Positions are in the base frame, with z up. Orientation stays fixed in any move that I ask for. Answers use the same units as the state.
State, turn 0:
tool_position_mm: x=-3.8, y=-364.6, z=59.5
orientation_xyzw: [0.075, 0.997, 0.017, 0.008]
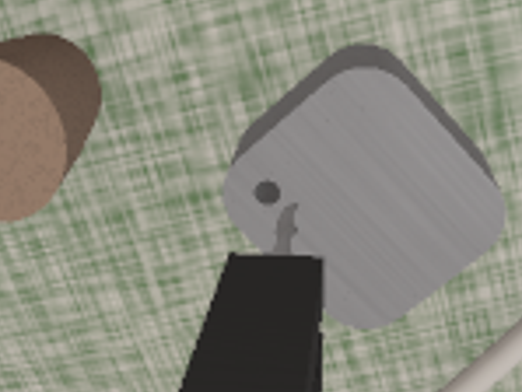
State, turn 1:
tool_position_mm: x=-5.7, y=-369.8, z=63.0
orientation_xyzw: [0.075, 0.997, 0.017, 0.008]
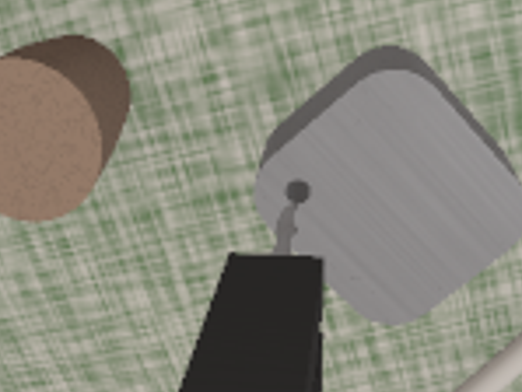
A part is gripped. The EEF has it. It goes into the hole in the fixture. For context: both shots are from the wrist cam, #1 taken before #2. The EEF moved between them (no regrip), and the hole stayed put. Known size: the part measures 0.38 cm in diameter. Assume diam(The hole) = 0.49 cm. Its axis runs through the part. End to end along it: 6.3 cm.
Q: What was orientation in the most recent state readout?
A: [0.075, 0.997, 0.017, 0.008]
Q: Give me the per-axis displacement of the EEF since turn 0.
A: x=-1.9, y=-5.2, z=3.5
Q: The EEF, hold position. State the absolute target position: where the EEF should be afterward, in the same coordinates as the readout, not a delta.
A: x=-5.7, y=-369.8, z=63.0
